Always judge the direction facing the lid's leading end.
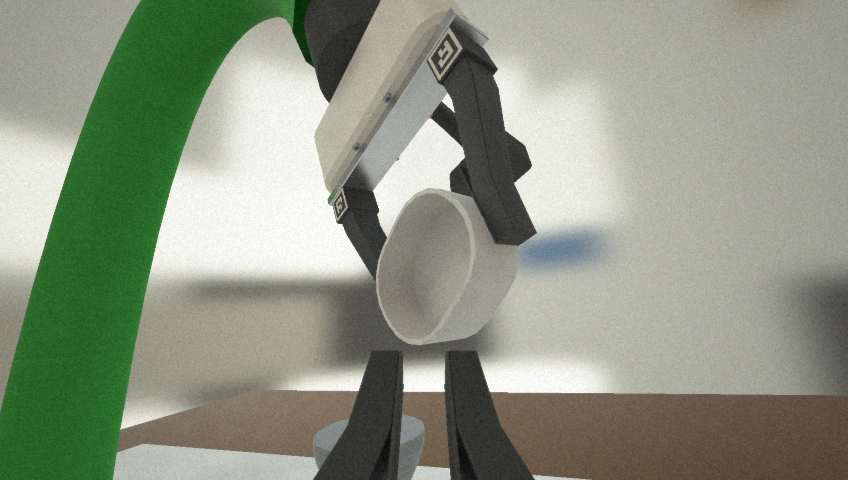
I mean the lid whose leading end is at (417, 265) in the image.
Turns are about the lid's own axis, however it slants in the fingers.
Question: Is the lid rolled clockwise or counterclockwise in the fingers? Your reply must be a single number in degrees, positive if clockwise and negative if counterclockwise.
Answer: -22.7
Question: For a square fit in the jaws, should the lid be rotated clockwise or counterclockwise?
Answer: Clockwise
